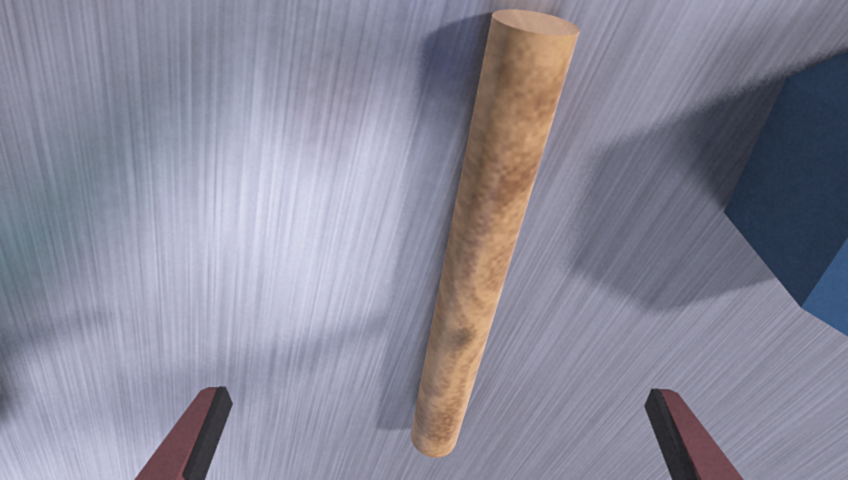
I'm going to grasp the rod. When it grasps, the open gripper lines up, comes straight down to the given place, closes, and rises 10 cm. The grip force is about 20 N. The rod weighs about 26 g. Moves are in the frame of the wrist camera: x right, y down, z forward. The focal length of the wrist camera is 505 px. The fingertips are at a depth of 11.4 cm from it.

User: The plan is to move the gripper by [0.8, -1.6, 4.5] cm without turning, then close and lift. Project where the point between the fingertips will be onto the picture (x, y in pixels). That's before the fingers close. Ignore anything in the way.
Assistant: [457, 299]

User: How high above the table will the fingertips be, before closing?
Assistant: 0.9 cm

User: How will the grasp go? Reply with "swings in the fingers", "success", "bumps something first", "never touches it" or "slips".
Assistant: success

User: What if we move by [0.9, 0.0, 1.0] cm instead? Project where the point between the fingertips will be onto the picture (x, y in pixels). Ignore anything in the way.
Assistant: [473, 382]

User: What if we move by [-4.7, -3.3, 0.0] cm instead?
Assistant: [226, 248]

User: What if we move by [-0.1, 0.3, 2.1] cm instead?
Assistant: [431, 383]
